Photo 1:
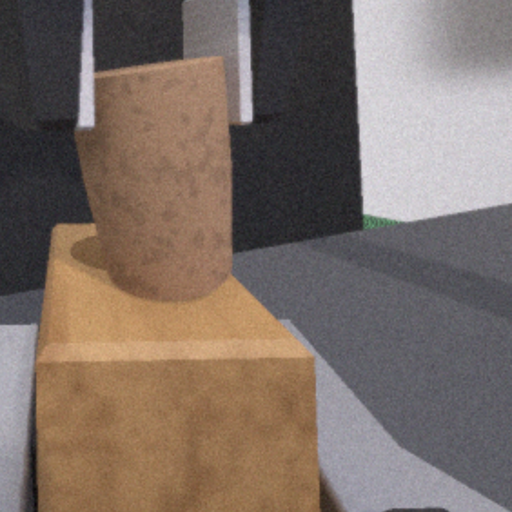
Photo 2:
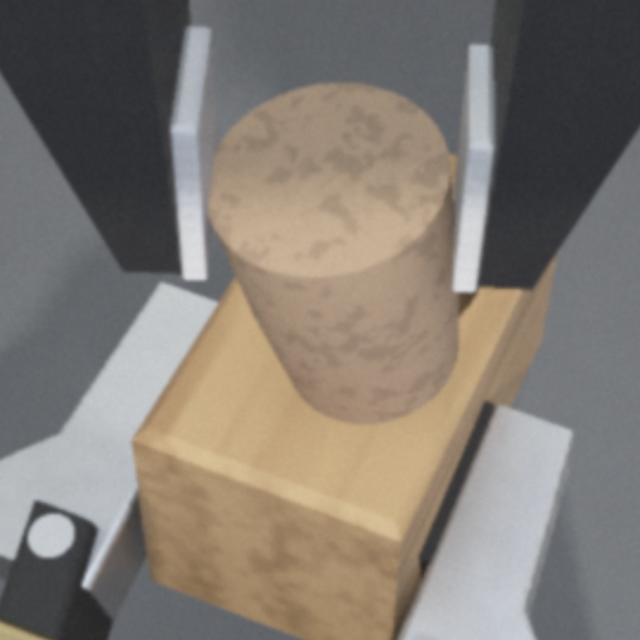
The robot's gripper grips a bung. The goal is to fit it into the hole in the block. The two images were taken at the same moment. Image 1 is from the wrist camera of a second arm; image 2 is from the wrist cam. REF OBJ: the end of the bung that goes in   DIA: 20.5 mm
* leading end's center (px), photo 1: (167, 264)
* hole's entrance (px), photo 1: (129, 250)
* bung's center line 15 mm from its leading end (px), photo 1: (153, 164)
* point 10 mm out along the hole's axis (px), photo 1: (127, 192)
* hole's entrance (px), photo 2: (386, 262)
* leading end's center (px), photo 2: (372, 349)
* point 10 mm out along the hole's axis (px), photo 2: (390, 202)
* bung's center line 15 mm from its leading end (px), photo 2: (351, 265)
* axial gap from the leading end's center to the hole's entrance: 1.9 mm
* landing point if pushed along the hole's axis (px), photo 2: (372, 359)
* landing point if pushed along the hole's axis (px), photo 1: (167, 278)
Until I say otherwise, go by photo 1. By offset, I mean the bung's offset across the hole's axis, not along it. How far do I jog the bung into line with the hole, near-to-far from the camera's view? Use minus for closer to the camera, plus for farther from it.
+11.5 mm
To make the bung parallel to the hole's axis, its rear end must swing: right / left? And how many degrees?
6° right
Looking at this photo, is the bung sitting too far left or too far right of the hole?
It's sitting too far right.
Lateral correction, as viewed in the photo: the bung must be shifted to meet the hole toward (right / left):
Left
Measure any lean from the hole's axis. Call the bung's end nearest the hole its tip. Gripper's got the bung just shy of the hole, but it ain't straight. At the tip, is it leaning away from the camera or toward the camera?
Away
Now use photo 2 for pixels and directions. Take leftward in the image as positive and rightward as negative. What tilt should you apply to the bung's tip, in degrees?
10°
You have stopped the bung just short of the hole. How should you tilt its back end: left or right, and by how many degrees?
Right, 10°
